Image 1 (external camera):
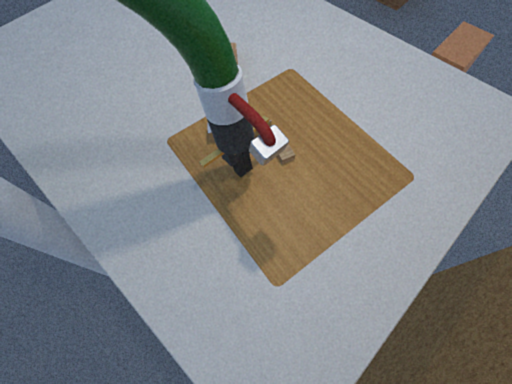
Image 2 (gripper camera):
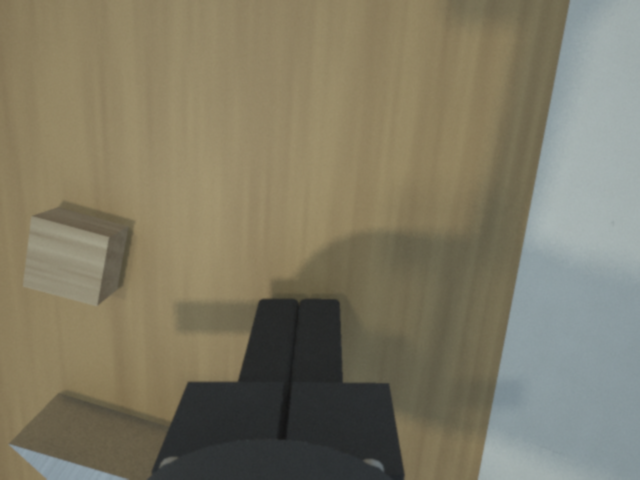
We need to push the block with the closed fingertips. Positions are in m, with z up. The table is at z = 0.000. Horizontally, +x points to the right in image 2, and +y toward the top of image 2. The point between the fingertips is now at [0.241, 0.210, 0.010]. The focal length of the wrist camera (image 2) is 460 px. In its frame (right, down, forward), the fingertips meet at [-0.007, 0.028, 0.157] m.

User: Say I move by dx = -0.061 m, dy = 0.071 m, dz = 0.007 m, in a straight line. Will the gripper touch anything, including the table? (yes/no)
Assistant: no
